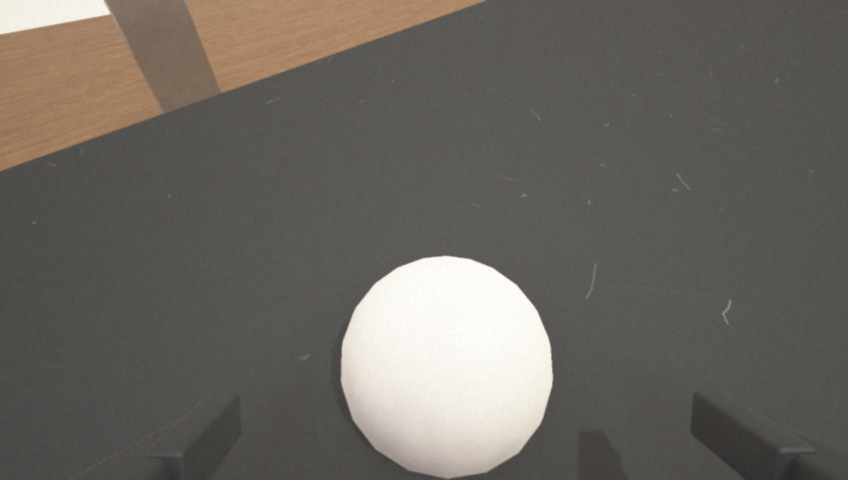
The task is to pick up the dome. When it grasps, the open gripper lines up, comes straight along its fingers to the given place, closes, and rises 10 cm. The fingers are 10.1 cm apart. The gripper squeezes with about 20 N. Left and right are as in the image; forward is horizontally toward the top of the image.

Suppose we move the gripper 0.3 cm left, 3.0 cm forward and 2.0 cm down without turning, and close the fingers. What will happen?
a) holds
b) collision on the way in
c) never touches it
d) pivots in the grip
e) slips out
a

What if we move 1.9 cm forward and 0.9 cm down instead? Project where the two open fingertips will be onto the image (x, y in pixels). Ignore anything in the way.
(277, 352) and (637, 351)
